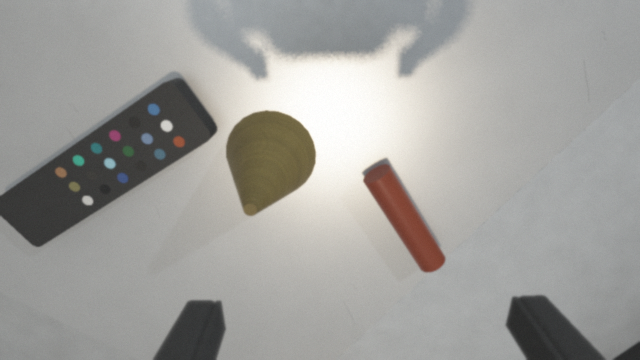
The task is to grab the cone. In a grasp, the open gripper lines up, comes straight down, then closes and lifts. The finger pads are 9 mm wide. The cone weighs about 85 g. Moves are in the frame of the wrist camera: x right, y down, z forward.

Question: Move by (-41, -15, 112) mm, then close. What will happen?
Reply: A finger catches its edge, and pushes it aside.

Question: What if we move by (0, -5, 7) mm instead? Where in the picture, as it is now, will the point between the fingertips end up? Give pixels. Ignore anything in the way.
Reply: (361, 285)

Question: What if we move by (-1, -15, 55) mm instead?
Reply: (345, 224)

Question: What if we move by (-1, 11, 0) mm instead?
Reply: (360, 355)

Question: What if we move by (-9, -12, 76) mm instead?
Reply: (325, 226)
